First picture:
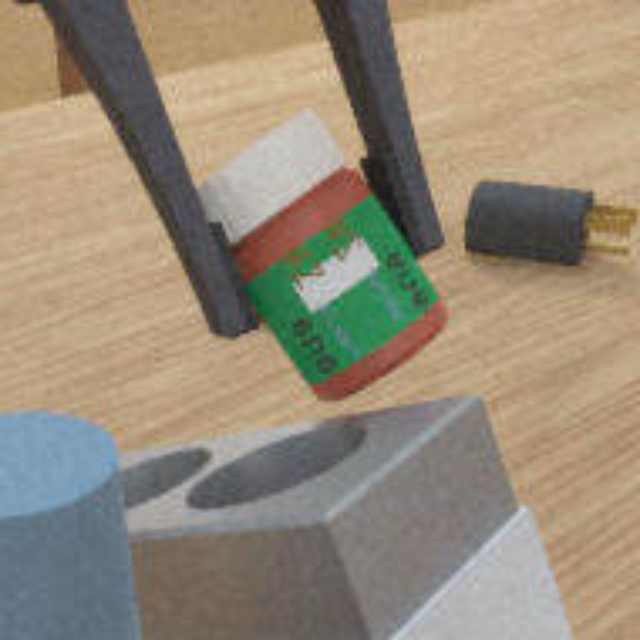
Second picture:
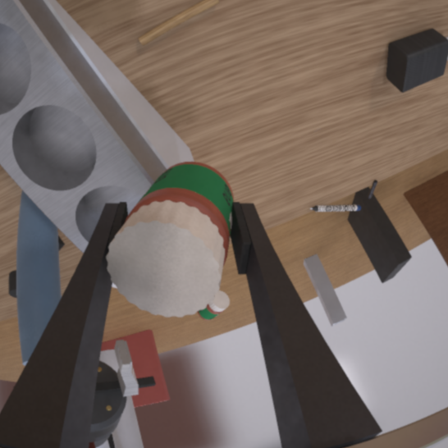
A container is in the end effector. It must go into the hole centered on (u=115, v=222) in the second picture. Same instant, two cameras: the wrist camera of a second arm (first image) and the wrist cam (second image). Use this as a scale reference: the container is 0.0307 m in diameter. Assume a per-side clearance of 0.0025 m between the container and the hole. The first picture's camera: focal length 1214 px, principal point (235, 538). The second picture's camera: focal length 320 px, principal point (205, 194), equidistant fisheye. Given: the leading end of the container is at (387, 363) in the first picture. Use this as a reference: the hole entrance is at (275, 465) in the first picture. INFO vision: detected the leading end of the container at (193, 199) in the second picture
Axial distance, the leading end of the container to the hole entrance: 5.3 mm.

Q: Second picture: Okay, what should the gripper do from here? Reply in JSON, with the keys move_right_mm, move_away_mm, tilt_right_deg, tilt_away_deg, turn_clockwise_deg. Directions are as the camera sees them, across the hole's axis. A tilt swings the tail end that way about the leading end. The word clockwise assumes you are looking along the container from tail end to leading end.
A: {"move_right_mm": -29.5, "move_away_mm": 19.7, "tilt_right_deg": 13, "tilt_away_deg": 7, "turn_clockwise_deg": 0}
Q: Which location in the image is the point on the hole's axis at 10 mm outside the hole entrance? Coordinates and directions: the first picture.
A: (255, 415)
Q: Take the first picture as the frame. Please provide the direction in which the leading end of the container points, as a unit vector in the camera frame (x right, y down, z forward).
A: [0.57, 0.80, 0.17]
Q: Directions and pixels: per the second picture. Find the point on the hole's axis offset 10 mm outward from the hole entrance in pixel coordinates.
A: (111, 237)
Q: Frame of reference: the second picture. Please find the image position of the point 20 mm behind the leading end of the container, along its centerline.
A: (183, 223)
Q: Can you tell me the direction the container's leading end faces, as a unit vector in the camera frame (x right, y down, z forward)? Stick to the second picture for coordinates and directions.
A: [0.13, -0.37, 0.92]
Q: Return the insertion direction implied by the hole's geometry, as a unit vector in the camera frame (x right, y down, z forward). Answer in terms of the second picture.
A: [-0.07, -0.51, 0.85]
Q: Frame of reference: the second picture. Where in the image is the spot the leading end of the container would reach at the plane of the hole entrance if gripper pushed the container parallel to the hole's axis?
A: (193, 192)
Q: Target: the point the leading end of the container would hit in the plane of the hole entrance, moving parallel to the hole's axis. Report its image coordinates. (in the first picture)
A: (396, 388)
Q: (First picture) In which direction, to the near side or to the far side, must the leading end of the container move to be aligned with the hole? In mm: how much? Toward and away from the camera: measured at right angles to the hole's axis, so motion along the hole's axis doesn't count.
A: 23.5 mm to the near side
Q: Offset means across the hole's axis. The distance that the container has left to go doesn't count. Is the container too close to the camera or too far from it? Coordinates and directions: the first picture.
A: Too far
